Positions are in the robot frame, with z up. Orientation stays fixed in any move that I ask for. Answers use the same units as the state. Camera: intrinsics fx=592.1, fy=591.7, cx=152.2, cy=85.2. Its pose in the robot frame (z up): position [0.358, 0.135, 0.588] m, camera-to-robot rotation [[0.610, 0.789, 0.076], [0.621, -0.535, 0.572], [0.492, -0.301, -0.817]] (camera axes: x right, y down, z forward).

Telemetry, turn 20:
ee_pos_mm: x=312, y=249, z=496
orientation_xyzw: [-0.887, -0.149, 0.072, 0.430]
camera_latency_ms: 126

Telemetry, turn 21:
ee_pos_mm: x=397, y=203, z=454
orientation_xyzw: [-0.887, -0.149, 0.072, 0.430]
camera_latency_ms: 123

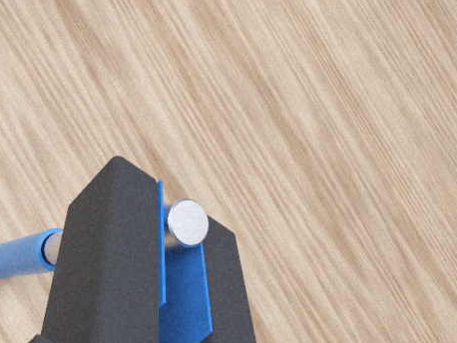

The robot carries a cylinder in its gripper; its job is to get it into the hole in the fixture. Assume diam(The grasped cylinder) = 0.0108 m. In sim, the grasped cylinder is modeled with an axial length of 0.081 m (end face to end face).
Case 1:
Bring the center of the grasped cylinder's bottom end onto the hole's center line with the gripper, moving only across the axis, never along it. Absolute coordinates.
x=397, y=203, z=454
